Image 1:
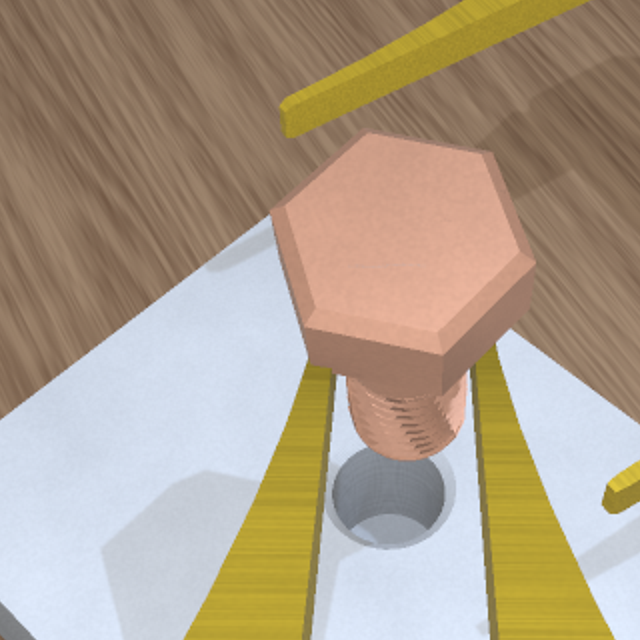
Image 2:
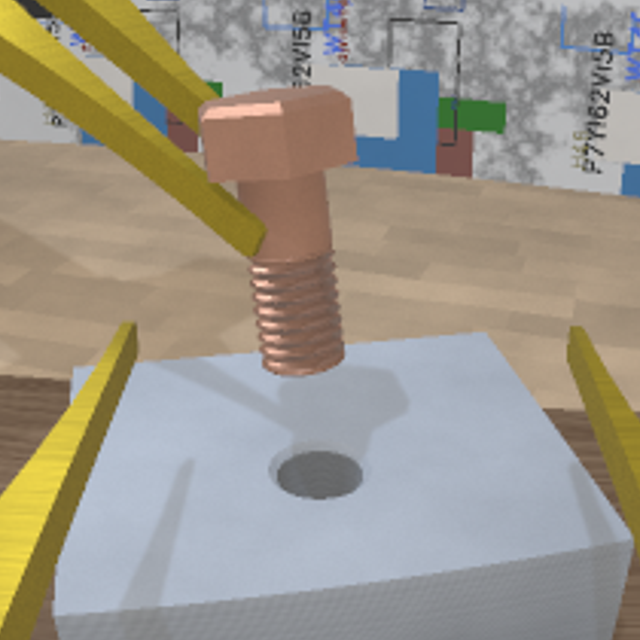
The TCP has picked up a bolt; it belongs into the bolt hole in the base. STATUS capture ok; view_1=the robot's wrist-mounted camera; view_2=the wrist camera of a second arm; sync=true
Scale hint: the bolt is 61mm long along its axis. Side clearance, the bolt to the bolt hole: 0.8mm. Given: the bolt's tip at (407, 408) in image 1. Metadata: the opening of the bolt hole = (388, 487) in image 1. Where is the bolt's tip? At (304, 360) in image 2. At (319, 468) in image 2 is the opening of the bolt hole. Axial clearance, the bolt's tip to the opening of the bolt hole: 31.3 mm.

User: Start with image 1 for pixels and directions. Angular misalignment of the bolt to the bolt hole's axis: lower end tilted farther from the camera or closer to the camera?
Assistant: Farther

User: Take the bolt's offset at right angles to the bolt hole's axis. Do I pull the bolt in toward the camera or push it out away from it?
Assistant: Push it out away from the camera, 1.8 mm.

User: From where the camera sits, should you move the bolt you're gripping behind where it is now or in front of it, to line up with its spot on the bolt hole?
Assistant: Behind

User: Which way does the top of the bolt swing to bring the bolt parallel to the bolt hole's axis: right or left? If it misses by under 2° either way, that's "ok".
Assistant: ok
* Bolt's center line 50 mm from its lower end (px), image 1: (402, 268)
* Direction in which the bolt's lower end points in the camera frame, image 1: [0.00, 0.47, 0.88]
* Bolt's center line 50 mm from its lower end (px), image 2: (276, 145)
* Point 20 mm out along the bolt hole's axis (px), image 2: (319, 399)
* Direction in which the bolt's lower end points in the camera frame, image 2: [0.10, 0.94, 0.33]
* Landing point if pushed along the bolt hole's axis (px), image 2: (306, 472)
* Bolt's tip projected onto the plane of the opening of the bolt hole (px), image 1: (406, 496)
